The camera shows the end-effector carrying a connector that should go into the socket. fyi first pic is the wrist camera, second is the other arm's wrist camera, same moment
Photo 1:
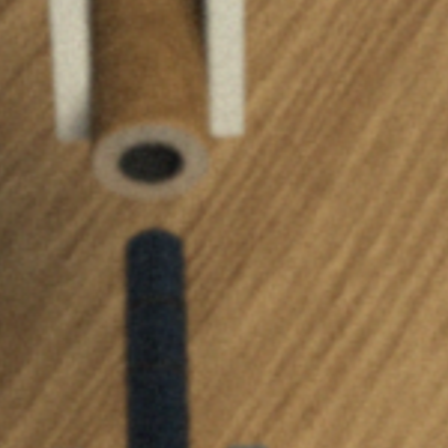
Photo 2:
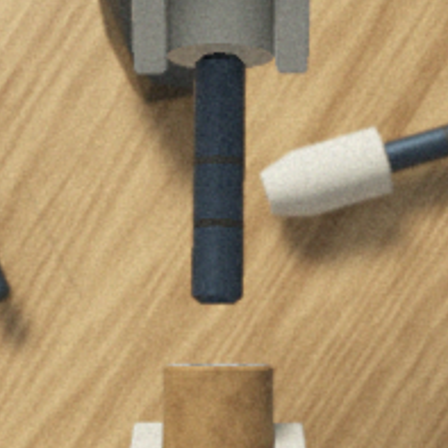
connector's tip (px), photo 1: (154, 240)
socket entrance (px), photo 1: (151, 163)
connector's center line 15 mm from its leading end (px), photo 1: (156, 363)
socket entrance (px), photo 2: (218, 365)
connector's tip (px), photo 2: (217, 304)
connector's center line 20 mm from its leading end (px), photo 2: (219, 139)
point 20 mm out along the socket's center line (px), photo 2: (218, 194)
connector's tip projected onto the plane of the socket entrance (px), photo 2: (217, 364)
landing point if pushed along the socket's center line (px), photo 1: (153, 185)
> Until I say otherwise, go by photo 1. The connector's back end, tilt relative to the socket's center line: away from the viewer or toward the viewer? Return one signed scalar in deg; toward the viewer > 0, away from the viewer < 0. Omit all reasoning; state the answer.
-1
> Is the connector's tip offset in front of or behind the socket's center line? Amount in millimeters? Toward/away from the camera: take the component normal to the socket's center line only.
3.7 mm behind
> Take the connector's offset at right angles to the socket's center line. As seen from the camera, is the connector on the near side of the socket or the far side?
far
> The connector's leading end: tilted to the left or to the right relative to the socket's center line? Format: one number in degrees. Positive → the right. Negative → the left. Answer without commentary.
+1
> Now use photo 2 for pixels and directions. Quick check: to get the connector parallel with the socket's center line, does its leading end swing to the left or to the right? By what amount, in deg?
1 degree right
